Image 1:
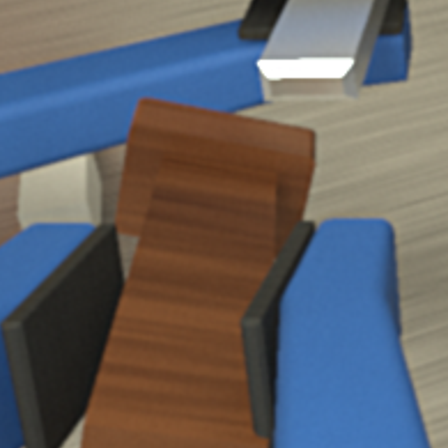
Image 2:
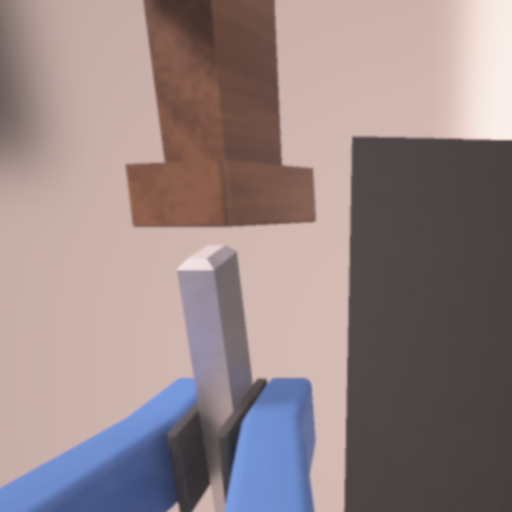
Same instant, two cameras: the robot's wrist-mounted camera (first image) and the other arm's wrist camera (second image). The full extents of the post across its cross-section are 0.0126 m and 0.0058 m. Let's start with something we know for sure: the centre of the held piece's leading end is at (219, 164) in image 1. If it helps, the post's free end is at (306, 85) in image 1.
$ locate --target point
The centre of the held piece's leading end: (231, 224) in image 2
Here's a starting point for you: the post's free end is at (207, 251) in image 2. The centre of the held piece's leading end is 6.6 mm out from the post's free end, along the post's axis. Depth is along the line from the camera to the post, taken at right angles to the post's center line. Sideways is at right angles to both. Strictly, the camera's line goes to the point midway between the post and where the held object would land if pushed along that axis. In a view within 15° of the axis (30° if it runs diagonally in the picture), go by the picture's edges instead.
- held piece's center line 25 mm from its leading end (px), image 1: (203, 269)
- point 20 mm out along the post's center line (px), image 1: (276, 160)
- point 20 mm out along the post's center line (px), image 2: (189, 122)
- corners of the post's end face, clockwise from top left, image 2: (187, 258), (208, 245), (225, 245), (206, 258)
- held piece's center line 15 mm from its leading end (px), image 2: (222, 115)
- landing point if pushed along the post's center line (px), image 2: (237, 268)
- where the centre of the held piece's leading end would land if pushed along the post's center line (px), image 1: (231, 140)

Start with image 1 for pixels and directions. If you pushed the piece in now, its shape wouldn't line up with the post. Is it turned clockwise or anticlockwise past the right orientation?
It's turned clockwise past it.

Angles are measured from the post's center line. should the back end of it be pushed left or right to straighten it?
left

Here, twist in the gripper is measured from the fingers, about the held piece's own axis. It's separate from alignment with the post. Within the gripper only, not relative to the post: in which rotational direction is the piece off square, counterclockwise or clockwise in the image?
Clockwise

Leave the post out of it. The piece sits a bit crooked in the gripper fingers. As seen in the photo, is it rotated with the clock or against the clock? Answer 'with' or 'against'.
with

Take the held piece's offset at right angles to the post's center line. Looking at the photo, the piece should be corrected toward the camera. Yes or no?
Yes

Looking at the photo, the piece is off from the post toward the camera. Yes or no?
No

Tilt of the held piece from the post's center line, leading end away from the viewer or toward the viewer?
away

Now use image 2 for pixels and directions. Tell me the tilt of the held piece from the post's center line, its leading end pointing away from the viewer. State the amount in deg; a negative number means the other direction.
-9
